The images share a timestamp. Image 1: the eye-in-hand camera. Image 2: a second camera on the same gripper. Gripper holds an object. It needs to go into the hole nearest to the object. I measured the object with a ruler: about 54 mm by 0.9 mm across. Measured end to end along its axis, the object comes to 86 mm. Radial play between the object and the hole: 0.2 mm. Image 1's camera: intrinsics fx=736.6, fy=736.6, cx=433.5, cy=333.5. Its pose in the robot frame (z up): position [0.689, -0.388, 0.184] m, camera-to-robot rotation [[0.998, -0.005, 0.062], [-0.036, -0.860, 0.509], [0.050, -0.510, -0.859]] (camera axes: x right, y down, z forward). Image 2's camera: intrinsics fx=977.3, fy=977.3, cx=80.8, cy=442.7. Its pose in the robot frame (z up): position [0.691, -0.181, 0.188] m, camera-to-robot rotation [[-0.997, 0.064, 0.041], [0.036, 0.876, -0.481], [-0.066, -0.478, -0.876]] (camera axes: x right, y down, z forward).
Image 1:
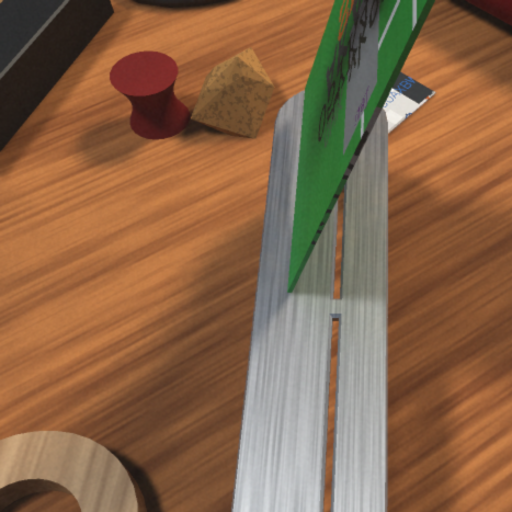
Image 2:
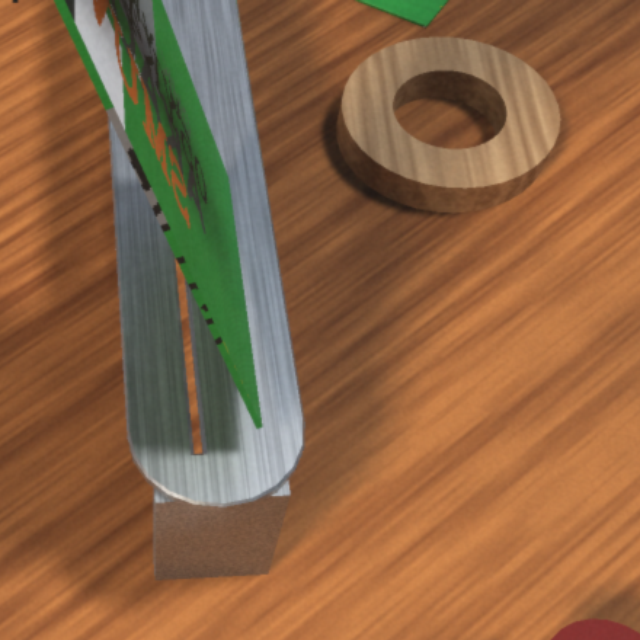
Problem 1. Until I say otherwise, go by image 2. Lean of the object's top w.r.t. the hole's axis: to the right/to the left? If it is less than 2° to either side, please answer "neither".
left
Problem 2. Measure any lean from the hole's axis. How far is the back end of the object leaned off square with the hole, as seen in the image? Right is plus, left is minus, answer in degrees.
-20°
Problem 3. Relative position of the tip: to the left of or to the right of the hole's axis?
right
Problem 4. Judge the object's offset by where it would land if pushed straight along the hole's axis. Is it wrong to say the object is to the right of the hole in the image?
No
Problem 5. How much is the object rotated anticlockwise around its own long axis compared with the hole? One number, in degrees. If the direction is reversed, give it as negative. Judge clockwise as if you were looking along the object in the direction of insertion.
0
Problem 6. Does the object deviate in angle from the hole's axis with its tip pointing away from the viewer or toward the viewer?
toward
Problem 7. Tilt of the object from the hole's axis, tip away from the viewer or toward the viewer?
toward
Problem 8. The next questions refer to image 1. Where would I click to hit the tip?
(298, 184)
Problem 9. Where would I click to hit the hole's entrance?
(340, 195)
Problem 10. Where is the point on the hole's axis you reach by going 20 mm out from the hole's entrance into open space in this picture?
(335, 128)
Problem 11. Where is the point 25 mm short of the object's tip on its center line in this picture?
(327, 111)
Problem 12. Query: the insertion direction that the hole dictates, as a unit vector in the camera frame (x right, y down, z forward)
[-0.05, 0.51, 0.86]
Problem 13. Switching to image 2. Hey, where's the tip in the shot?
(241, 291)
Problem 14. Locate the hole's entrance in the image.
(184, 304)
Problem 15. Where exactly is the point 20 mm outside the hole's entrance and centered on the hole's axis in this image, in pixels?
(187, 222)
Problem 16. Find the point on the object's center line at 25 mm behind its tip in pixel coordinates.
(194, 177)
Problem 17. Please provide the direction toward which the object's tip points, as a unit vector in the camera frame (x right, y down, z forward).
[0.39, 0.53, 0.76]
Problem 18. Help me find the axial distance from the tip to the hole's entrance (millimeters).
3.1
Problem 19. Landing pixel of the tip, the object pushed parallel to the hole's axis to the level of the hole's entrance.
(240, 303)
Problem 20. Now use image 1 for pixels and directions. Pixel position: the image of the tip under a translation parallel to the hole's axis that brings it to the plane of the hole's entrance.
(300, 193)
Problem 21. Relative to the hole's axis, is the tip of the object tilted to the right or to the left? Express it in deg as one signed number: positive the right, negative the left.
-18
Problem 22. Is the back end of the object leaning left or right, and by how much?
Right, 18°
